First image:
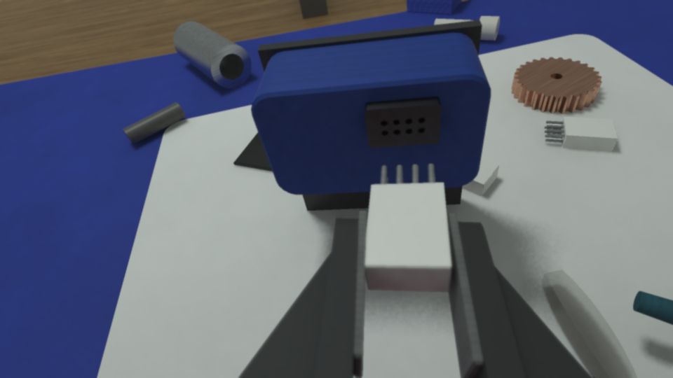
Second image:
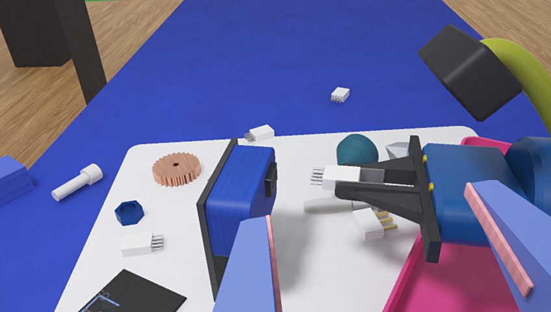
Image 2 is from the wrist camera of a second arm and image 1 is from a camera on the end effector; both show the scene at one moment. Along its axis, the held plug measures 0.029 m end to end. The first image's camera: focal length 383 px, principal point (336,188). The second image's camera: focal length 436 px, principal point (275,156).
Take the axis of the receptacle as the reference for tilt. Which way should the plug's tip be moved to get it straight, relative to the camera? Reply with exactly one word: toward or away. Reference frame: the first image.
toward

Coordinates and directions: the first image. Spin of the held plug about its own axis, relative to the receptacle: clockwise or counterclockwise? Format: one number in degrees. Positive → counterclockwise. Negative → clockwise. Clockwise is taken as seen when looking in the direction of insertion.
1.3

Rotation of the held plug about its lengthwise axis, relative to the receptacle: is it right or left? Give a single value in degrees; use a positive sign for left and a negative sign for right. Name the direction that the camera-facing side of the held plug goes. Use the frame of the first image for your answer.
1.3

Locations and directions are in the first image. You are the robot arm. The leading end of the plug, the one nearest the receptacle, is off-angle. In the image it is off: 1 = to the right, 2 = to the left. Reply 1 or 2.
1

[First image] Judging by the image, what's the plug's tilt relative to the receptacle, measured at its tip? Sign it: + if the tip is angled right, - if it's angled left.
3.2°

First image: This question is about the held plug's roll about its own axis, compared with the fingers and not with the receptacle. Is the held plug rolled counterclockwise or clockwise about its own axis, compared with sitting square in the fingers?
Counterclockwise

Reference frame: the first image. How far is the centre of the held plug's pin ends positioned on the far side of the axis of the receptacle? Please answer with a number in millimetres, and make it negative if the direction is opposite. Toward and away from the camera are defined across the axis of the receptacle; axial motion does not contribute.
-5

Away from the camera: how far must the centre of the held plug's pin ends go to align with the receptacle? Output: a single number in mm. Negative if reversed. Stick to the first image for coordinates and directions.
5

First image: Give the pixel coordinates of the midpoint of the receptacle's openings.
(402,127)

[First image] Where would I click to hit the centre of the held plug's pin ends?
(407,172)

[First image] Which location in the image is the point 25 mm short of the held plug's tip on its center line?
(407,261)

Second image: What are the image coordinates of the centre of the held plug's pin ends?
(311,176)

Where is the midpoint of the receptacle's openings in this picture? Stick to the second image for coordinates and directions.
(274,179)

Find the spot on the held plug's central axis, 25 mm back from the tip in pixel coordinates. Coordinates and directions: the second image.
(352,179)

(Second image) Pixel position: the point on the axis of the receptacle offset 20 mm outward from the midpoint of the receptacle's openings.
(305,182)

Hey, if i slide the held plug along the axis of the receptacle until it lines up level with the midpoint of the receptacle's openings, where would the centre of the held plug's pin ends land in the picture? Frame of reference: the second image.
(273,173)

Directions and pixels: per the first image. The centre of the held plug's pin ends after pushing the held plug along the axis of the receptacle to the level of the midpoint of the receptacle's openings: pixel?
(402,112)
